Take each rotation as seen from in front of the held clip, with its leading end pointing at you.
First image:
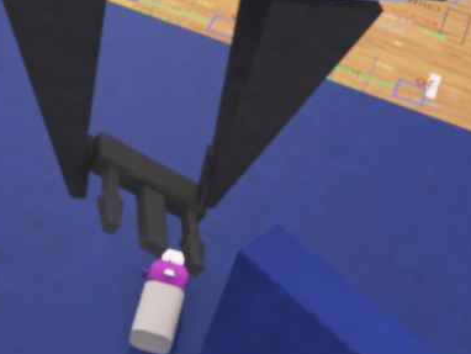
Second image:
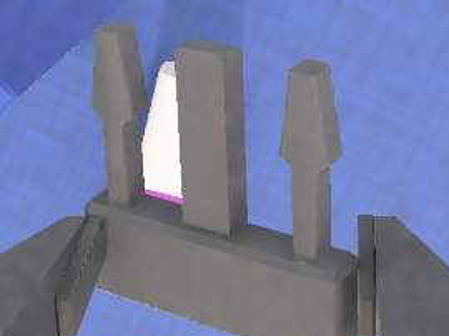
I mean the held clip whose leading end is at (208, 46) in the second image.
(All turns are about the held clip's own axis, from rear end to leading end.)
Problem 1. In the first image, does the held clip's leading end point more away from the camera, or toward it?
Toward
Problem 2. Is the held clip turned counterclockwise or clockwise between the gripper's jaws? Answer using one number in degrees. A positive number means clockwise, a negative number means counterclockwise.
28
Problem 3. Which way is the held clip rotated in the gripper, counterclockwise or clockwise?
Clockwise
